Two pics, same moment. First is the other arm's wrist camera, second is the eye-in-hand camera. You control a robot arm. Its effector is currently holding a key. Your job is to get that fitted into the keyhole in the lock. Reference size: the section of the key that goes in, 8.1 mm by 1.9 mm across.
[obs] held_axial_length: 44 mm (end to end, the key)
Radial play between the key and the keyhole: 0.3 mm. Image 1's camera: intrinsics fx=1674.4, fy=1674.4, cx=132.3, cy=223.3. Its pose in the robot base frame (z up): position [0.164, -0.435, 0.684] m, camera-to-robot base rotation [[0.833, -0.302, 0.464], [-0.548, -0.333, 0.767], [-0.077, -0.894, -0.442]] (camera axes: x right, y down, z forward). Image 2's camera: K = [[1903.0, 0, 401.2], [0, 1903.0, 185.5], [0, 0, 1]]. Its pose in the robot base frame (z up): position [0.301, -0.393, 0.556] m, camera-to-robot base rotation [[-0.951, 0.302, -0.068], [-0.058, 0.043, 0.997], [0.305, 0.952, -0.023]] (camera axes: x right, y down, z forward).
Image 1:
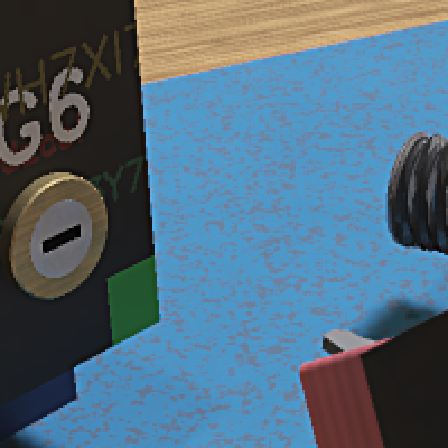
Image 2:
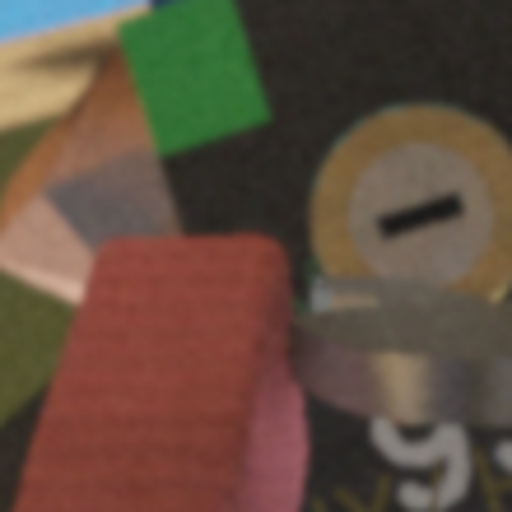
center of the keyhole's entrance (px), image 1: (61,239)
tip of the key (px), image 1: (338,336)
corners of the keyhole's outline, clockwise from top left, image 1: (41,241), (79,223), (81,236), (43,254)
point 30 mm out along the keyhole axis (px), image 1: (183,292)
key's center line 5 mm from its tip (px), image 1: (353,346)
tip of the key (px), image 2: (334,291)
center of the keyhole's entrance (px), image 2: (420,216)
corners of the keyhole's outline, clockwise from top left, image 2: (375,217), (459,190), (466,214), (382,241)
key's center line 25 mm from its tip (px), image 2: (472,334)
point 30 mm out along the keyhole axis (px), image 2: (387,224)
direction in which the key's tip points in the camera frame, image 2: [-0.33, -0.04, 0.94]
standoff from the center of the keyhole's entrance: 61.7 mm
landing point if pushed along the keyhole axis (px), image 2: (420,251)
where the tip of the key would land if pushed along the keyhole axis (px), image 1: (64,219)

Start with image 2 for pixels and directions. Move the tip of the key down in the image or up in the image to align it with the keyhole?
up

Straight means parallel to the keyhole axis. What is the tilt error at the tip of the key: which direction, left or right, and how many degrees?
Left, 25°

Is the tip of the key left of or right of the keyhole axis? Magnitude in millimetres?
0.0 mm

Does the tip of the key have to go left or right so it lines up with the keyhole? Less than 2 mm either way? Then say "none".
none

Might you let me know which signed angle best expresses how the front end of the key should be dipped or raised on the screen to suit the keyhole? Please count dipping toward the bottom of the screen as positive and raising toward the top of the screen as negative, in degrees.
+2°

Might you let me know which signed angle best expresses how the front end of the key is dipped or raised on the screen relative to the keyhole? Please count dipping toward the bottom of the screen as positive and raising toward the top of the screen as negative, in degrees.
-2°

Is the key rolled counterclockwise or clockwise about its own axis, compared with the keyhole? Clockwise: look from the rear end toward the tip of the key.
clockwise

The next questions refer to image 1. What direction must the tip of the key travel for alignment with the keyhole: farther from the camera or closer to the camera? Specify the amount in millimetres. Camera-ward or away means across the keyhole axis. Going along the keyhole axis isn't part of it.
farther, 1.2 mm

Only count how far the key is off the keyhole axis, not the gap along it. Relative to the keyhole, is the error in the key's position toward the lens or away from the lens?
Toward the lens
